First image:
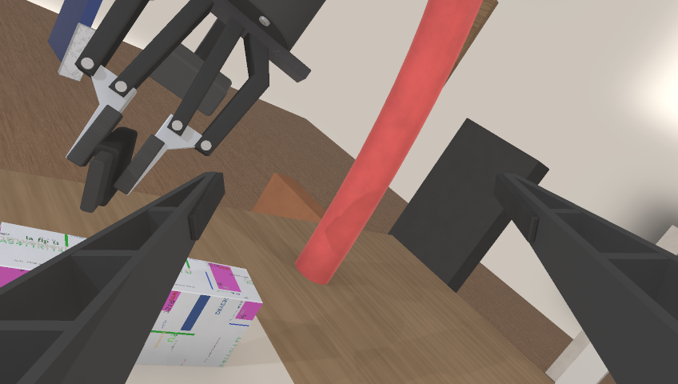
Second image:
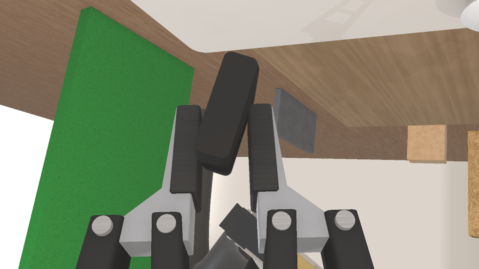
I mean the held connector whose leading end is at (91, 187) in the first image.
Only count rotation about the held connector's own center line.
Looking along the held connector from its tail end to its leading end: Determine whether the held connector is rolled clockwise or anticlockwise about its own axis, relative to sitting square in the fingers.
clockwise
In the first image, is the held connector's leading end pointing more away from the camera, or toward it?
toward
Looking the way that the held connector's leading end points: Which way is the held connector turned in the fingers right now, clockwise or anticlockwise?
clockwise
